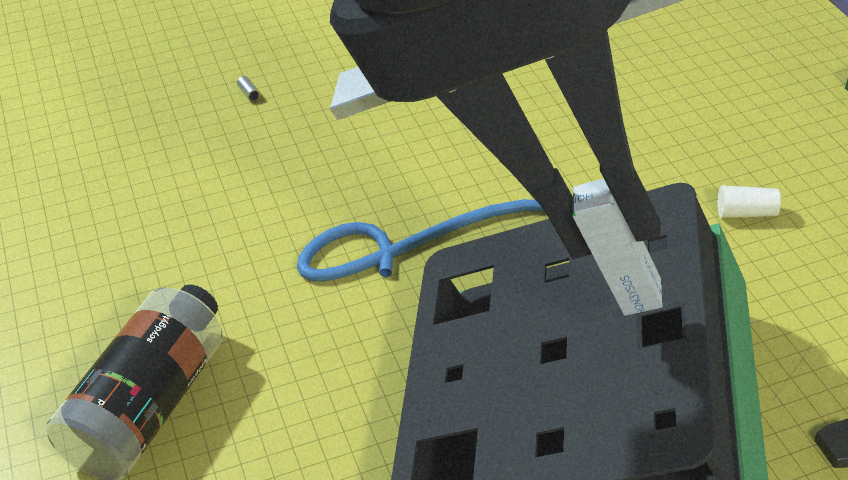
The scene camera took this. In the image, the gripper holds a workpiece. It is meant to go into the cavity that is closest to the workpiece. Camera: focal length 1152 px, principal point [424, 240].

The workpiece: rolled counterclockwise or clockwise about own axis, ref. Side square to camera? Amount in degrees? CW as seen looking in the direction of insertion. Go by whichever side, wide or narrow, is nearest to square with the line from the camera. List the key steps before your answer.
Across its leading end, its midline runs from [627, 302] to [660, 294]
Square to the camera, that would run from [628, 305] to [659, 291]
So it's rolled about 18° clockwise
Answer: Clockwise, 18°
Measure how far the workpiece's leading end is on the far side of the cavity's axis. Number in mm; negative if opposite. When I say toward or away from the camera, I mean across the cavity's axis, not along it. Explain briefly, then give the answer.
Leading end at [643, 298], cavity at [660, 325]
Gap along the axis ≈ 21.2 mm
Pushed straight in, it lands at [661, 331]
Its miss has a component of 5.1 px toward the camera
Scale that way ≈ 1.75 px/mm
Offset = 5.1 / 1.75 = 2.9 mm
Answer: -2.9
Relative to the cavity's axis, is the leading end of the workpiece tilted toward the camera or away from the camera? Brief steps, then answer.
Leading end at [643, 298]
50 mm back along its center line: [602, 215]
If it were straight, that would be at [598, 214]
The difference has a component of 2.9 px toward the camera
At about 1.7 px/mm, that's 2.9 / 1.7 = 1.7 mm
Its tail end leans asin(1.7 / 50) = 2° that way, so its leading end points away from the camera
Answer: Away
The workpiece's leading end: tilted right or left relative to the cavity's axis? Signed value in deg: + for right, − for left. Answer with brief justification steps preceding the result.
Leading end at [643, 298]
50 mm back along its center line: [602, 215]
If it were straight, that would be at [598, 214]
The difference has a component of 2.9 px right
At about 2.68 px/mm, that's 2.9 / 2.68 = 1.1 mm
Its tail end leans asin(1.1 / 50) = 1° that way, so its leading end points left
Answer: -1
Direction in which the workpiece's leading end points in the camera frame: [0.43, 0.66, 0.62]
